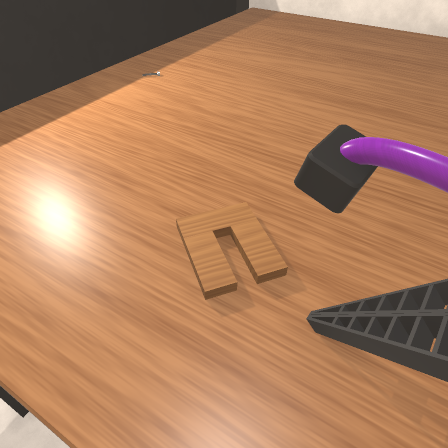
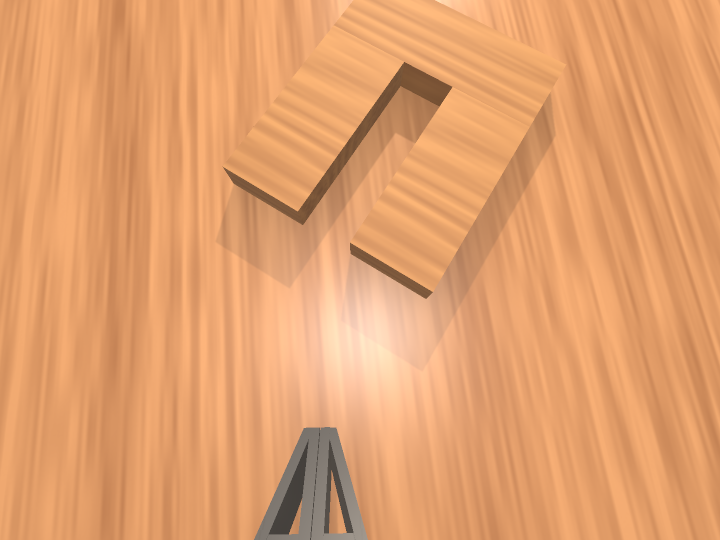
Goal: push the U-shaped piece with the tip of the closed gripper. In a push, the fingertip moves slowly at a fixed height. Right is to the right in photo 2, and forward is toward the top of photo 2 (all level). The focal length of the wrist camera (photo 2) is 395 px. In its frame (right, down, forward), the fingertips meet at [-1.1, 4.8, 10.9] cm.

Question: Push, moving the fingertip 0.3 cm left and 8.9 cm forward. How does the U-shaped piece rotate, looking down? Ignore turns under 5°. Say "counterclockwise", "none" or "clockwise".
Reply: clockwise
